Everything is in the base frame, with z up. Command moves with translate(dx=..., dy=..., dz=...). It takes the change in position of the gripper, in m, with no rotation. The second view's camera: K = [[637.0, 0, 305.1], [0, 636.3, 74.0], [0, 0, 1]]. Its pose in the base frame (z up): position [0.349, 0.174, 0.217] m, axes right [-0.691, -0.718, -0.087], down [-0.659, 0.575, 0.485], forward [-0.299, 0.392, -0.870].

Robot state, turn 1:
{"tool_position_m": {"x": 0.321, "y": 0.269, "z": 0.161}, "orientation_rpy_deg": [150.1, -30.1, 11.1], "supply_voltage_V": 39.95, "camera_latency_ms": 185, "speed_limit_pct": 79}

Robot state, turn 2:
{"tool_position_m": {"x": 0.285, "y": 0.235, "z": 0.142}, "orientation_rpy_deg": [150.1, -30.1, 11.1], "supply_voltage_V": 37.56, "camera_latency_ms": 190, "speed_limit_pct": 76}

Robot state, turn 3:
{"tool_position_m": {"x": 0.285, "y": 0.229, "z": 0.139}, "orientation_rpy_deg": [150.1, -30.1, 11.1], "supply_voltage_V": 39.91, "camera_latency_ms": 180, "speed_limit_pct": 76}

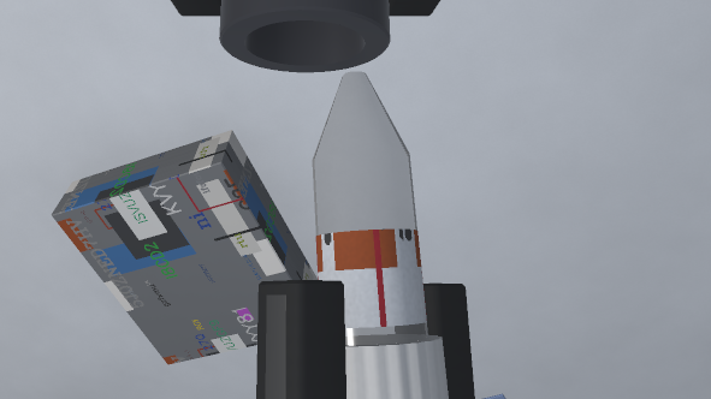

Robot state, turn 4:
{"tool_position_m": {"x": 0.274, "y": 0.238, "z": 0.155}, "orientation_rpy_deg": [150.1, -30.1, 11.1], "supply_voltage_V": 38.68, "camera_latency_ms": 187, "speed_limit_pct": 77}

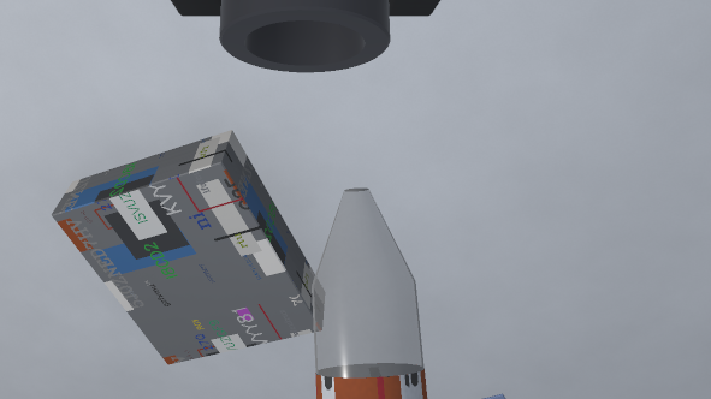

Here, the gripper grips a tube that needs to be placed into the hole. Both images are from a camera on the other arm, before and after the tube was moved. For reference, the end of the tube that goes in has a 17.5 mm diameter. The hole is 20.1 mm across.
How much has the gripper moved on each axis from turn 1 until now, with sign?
{"x": -0.047, "y": -0.031, "z": -0.006}
